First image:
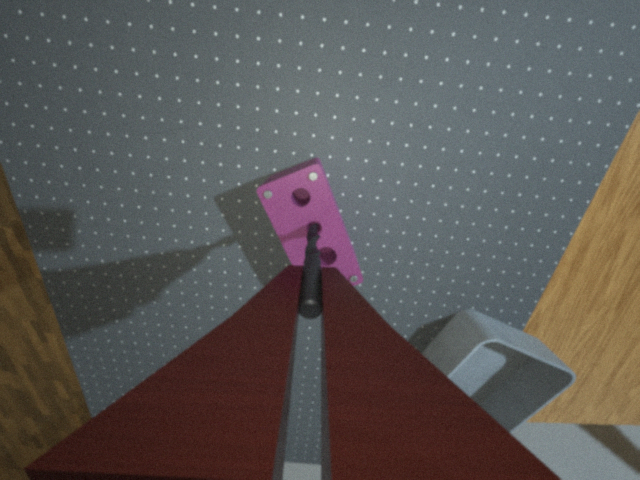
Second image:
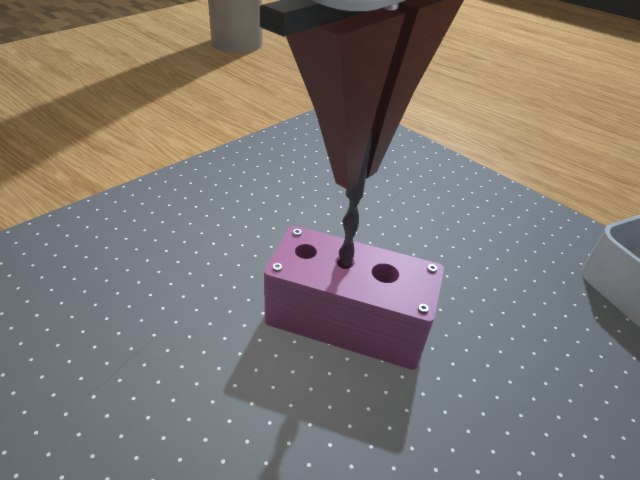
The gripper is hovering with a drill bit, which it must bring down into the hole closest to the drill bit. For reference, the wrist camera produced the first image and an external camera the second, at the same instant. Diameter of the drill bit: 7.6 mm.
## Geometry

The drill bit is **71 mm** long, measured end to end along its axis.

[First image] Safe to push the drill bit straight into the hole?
Yes. It's lined up and straight, so slide it straight in.
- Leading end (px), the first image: (314,228)
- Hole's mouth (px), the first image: (313,228)
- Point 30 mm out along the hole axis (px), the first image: (313,251)
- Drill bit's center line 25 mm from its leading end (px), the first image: (313,247)
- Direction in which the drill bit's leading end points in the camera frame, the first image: [0.02, -0.36, 0.93]
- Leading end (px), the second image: (345,261)
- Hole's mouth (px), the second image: (344,262)
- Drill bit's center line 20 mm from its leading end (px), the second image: (349,230)
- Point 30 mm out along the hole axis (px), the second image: (351,213)
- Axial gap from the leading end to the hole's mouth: 0 mm
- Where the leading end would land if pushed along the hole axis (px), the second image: (345,262)
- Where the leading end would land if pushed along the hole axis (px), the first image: (314,228)

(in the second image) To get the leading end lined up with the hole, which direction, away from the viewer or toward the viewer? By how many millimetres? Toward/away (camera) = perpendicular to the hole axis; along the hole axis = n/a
0 mm
